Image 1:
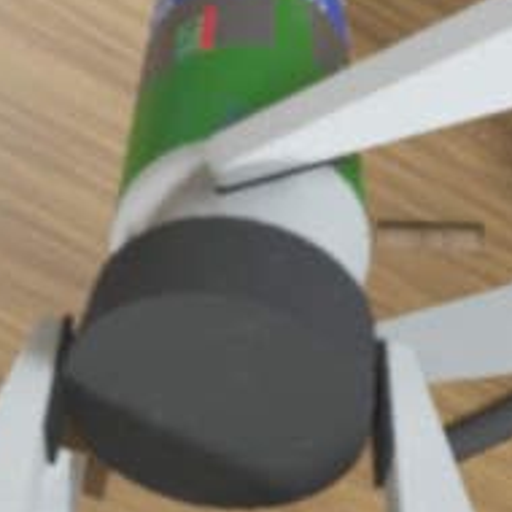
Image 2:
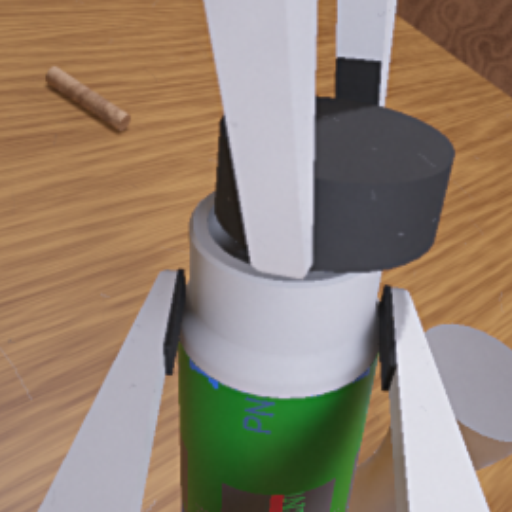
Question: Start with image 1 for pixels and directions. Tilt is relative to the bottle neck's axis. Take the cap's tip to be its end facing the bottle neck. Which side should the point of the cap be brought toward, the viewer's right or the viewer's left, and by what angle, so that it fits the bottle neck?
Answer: The viewer's left, 6°
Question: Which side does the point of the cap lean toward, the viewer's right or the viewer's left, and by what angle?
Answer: The viewer's right, 6°
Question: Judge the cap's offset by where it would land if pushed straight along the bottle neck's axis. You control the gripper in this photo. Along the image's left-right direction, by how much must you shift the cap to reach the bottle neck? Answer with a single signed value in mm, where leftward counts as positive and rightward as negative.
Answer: -0.9 mm
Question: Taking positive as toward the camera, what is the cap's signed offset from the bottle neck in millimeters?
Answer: +7.2 mm
